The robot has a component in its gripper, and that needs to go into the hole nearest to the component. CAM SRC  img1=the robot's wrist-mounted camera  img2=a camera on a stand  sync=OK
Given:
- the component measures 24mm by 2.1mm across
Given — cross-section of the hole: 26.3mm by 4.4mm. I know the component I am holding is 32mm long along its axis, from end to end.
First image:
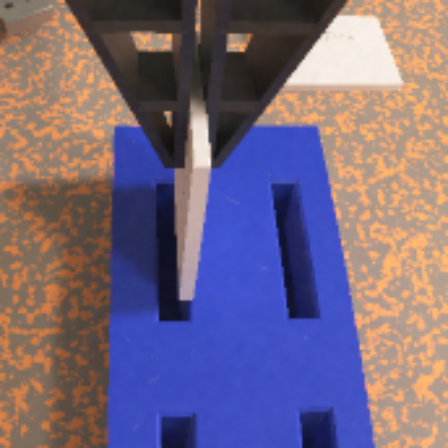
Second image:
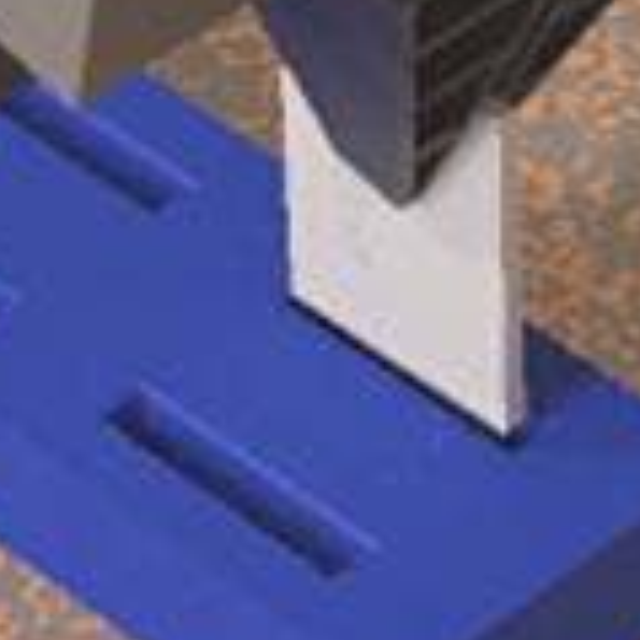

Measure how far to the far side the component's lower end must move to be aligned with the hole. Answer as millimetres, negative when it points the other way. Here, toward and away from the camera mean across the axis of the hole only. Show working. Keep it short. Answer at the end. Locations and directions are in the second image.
The second image: leading end at [407, 357], hole at [416, 358]
The first image: leading end at [183, 234], hole at [171, 246]
Let g be the gap along the axis, d the offset away from the second image's camera, and s the offset to the right in the second image
s ≈ -0.7 mm
In the second image it looks 0.2 mm out along the axis: 0.74 g + 0.67 d = 0.2
In the first image it looks 2.0 mm out along the axis: 0.54 g - 0.66 d + 0.52 s = 2.0
Solving: g = 2.0 mm, d = -1.9 mm
Final answer: +1.9
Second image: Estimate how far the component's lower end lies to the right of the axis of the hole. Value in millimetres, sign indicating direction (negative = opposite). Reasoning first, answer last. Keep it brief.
Leading end at [407, 357], hole at [416, 358]
Gap along the axis ≈ 1.9 mm
Pushed straight in, it lands at [407, 375]
Its miss has a component of 8.9 px left
Scale that way ≈ 12.52 px/mm
Offset = 8.9 / 12.52 = 0.7 mm
Final answer: -0.7
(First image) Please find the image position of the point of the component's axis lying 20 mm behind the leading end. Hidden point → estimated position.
[190, 153]
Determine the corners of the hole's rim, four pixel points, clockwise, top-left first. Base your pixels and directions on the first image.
[155, 181], [181, 181], [188, 319], [158, 319]
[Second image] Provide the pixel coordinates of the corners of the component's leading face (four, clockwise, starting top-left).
[293, 293], [312, 281], [523, 421], [504, 434]
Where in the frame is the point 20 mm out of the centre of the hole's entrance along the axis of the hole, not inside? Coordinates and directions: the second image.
[410, 168]
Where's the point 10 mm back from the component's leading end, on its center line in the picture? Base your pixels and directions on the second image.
[404, 262]
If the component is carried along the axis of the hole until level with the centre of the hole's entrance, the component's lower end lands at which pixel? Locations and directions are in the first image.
[182, 241]
